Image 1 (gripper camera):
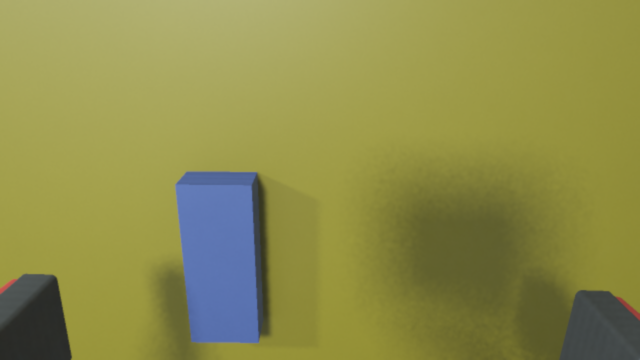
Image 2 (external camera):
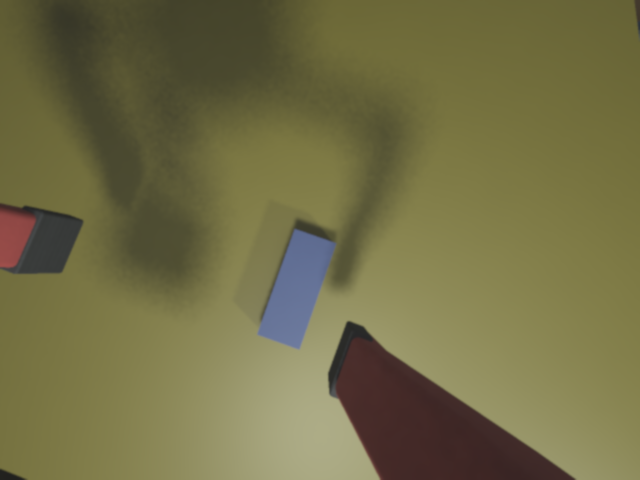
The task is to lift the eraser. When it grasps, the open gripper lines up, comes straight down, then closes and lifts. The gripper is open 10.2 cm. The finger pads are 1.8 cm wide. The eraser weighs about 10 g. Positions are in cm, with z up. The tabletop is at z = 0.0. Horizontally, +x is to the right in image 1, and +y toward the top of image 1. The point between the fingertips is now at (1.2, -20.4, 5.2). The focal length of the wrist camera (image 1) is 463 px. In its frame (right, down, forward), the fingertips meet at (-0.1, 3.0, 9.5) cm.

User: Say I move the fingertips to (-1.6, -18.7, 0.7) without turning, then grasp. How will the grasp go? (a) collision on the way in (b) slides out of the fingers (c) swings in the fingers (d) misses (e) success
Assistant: e

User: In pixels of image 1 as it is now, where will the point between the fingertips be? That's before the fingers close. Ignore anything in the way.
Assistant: (220, 174)

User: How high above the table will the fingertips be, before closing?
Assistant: 0.7 cm
